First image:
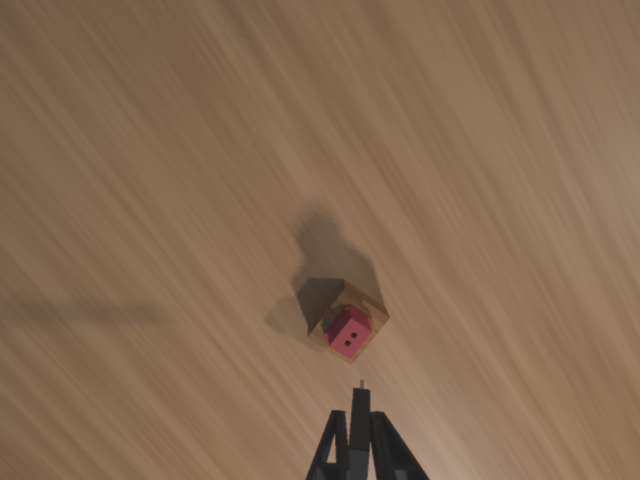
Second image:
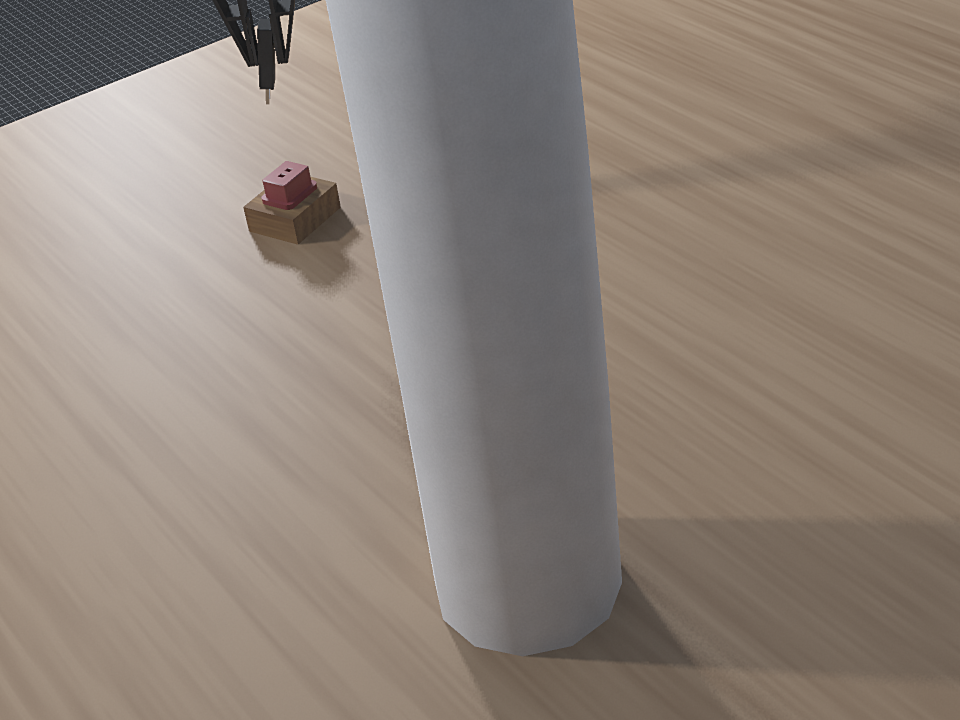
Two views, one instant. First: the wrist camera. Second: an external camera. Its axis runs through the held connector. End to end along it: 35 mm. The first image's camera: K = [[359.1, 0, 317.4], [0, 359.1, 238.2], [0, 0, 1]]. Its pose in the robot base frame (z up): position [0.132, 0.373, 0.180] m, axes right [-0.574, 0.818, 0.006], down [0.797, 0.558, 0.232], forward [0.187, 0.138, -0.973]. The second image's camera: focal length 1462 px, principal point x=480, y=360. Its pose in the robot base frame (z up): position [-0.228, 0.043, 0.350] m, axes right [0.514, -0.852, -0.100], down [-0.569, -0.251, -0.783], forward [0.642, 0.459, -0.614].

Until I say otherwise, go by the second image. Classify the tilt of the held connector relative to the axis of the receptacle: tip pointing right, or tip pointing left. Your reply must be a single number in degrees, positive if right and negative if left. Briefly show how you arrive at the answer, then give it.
Tip at x=268, y=100
30 mm back along its center line: x=265, y=36
If it were straight, that would be at x=254, y=36
The difference has a component of 11.1 px right
At about 2.41 px/mm, that's 11.1 / 2.41 = 4.6 mm
Its tail end leans asin(4.6 / 30) = 9° that way, so its tip points left
So: -9
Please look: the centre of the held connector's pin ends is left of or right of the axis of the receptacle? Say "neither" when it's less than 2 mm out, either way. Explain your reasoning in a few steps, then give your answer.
Tip at x=268, y=100, receptacle at x=285, y=172
Gap along the axis ≈ 35.9 mm
Pushed straight in, it lands at x=283, y=172
Its miss has a component of 1.8 px left
Scale that way ≈ 2.26 px/mm
Offset = 1.8 / 2.26 = 0.8 mm
So: neither
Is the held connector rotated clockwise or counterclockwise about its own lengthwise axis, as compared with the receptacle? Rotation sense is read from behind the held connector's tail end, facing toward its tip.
counterclockwise
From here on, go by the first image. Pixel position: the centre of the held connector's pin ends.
x=361, y=387
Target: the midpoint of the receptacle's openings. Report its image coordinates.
x=350, y=339
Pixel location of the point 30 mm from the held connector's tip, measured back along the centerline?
x=358, y=450
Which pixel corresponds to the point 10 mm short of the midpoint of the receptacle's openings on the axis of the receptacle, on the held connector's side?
x=352, y=350
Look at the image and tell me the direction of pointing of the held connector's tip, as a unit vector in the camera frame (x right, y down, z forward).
[0.15, -0.24, 0.96]
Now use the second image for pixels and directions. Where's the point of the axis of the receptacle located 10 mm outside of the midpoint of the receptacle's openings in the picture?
x=281, y=153
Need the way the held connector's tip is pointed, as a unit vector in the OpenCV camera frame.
[-0.05, 0.80, 0.60]
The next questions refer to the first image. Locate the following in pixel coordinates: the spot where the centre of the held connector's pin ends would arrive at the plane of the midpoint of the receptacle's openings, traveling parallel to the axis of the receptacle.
x=352, y=339
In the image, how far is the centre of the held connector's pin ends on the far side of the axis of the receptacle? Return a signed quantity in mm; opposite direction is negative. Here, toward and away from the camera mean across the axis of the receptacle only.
0.3
